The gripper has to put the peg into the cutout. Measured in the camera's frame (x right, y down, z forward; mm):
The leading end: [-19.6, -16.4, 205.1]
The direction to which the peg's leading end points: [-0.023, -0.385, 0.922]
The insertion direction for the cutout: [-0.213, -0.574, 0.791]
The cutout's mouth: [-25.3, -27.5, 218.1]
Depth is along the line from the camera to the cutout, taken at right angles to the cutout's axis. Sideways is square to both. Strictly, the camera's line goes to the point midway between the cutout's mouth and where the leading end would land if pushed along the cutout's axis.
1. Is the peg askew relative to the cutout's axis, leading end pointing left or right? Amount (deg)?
right, 8°

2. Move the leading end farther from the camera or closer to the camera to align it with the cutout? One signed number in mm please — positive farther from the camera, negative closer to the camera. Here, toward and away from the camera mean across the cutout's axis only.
-1.6

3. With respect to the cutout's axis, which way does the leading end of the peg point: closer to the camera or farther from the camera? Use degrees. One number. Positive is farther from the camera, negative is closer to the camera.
15

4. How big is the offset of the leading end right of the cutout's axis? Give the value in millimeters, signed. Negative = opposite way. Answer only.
1.7
